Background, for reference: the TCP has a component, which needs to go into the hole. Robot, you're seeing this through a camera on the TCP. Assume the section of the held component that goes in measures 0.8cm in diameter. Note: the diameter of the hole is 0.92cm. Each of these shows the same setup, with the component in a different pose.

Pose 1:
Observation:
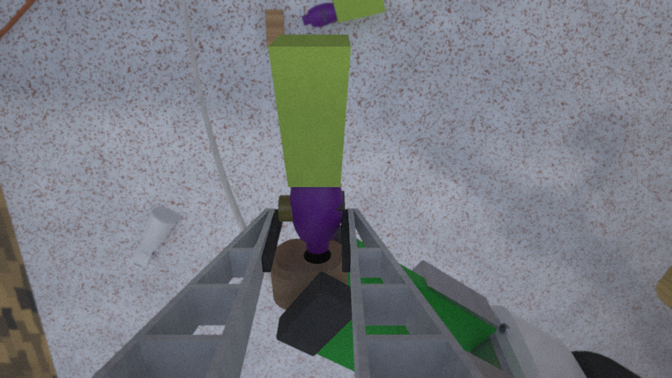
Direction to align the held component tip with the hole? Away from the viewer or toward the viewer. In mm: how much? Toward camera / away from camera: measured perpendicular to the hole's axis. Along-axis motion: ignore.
toward, 1 mm

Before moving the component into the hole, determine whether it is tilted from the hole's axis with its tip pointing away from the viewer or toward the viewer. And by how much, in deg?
toward, 1°
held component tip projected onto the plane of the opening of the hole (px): (317, 252)
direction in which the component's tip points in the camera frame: [0.00, 0.88, 0.48]

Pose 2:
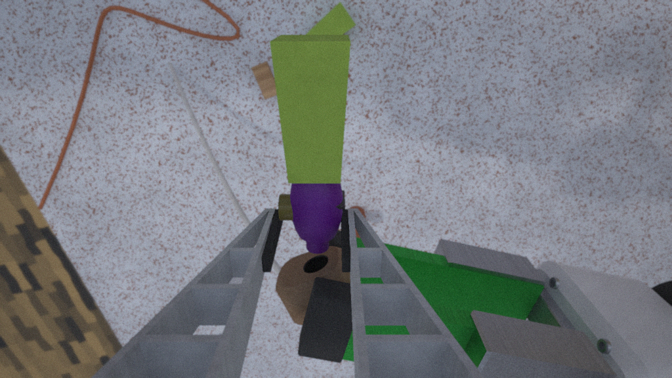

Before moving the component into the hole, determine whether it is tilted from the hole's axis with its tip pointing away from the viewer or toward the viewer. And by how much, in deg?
away, 7°
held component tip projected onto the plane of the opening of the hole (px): (324, 260)
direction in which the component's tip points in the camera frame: [0.00, 0.90, 0.43]

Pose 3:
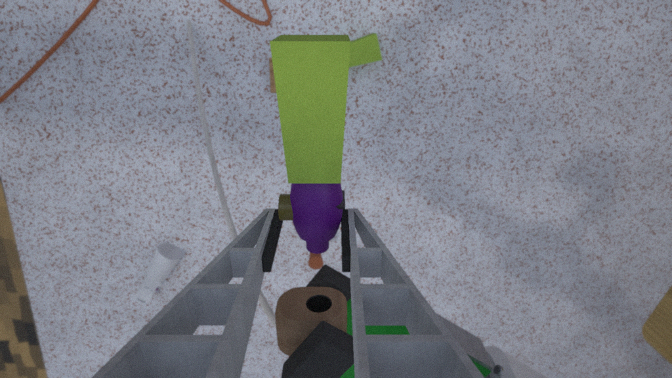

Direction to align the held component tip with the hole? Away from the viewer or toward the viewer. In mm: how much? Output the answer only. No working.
0 mm

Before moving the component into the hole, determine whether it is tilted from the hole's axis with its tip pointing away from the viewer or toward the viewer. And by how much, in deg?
0°
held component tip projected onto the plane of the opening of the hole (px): (318, 303)
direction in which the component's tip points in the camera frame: [0.00, 0.90, 0.43]

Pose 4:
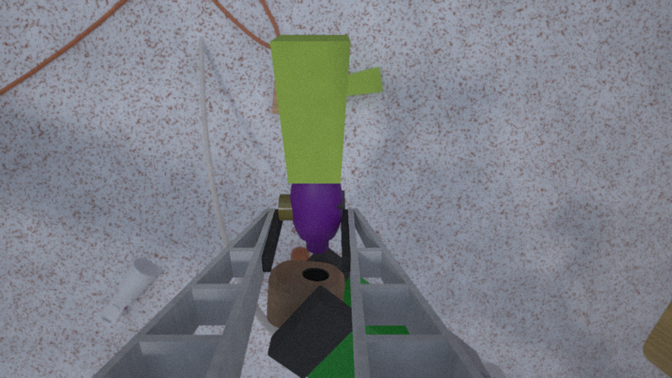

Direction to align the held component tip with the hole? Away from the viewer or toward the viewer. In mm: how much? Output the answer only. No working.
toward, 1 mm

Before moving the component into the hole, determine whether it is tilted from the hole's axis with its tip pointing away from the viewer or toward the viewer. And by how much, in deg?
away, 9°
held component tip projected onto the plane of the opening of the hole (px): (315, 273)
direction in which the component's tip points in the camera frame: [0.00, 0.90, 0.43]

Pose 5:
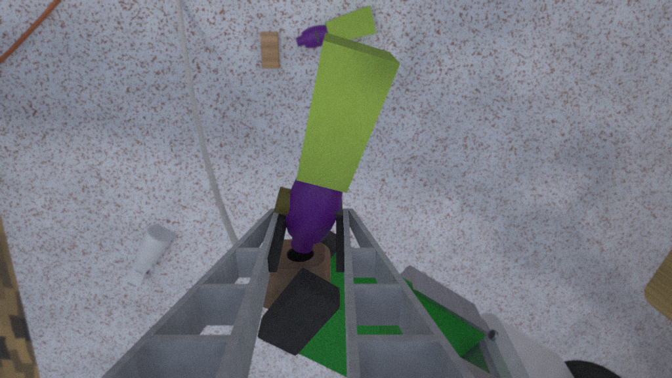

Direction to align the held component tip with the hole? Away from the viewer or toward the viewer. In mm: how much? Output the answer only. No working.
0 mm

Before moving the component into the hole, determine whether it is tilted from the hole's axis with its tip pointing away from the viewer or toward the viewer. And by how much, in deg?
away, 3°
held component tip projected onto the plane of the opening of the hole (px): (301, 254)
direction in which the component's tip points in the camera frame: [-0.27, 0.86, 0.42]

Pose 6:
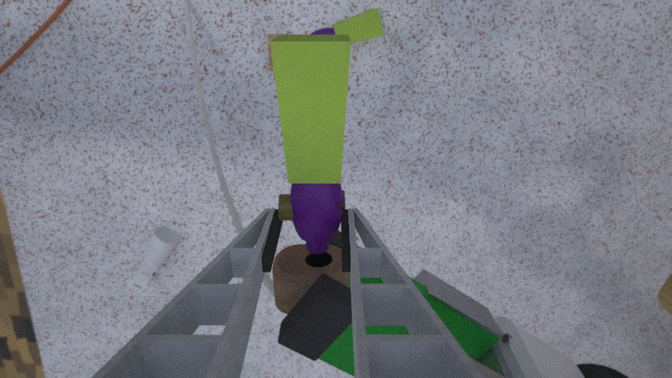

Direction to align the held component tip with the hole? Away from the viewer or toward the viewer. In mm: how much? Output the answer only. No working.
0 mm

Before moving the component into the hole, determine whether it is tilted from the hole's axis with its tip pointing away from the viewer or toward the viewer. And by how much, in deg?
0°
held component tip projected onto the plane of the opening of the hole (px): (317, 259)
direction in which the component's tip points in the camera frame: [0.00, 0.90, 0.43]

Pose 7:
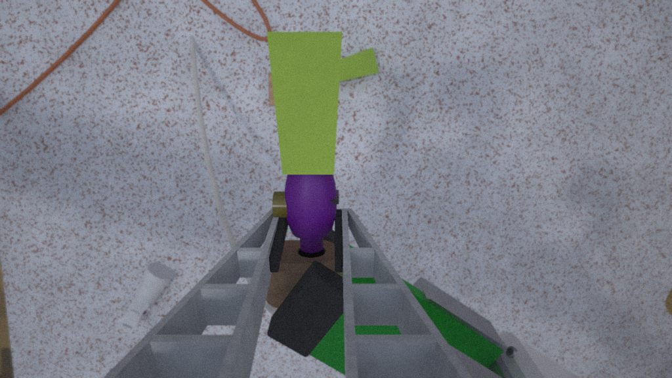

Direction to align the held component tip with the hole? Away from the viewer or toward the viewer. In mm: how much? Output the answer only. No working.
0 mm

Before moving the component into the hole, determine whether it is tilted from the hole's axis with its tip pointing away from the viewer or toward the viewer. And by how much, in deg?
0°
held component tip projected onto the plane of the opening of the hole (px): (311, 251)
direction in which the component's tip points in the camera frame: [0.00, 0.96, 0.29]

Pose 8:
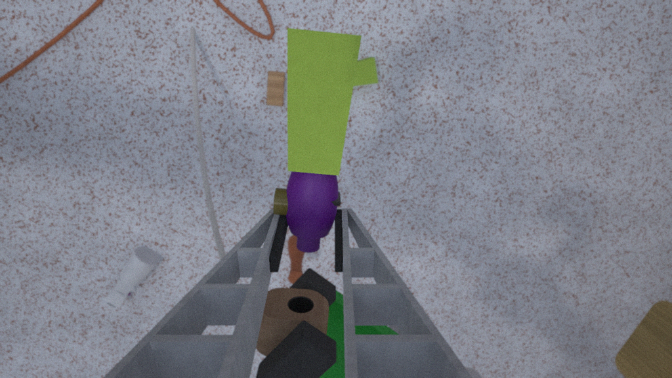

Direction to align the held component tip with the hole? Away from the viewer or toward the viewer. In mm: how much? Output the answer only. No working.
away, 2 mm

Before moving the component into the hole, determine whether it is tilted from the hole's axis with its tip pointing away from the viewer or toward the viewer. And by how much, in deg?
toward, 6°
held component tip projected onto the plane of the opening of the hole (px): (303, 308)
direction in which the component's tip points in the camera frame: [-0.09, 0.96, 0.27]
